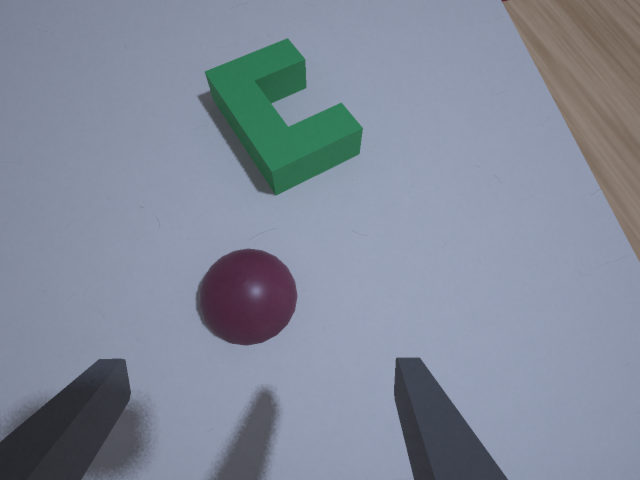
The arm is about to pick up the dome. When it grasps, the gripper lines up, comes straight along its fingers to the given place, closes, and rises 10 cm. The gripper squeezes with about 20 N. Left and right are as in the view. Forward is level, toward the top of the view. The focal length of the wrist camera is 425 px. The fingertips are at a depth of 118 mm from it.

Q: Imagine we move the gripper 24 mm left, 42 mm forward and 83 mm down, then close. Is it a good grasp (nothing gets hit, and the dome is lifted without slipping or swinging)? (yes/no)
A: no

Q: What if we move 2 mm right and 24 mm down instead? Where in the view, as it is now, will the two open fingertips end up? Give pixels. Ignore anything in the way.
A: (165, 388) and (390, 387)

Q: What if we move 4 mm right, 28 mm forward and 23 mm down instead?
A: (181, 304) and (390, 303)

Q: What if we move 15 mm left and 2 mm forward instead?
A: (77, 370) and (342, 369)

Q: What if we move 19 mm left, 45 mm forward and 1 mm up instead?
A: (97, 229) and (326, 228)

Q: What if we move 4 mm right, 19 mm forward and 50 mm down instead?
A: (197, 347) and (381, 346)
